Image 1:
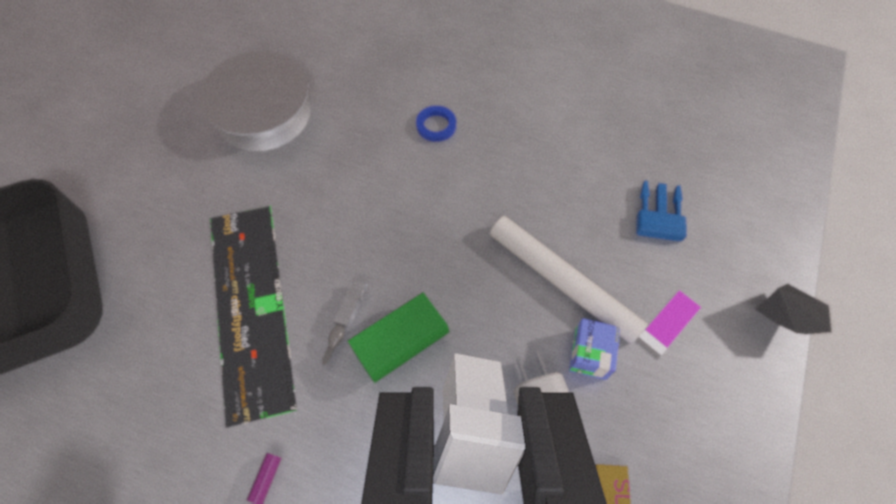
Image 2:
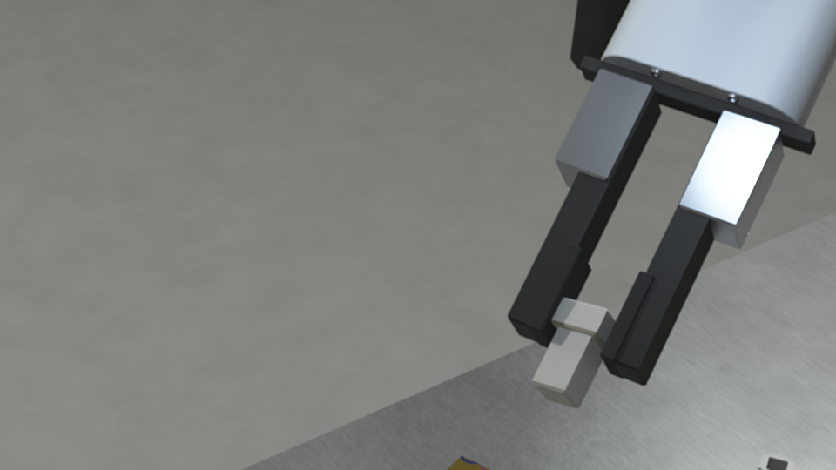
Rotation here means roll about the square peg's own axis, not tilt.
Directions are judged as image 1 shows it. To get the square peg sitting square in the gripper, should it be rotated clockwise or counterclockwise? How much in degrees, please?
Counterclockwise, 14.9 deg

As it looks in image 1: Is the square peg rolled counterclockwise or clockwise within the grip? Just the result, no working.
Clockwise

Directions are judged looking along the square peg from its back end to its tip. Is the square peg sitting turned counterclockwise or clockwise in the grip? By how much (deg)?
Clockwise, 14.9 deg
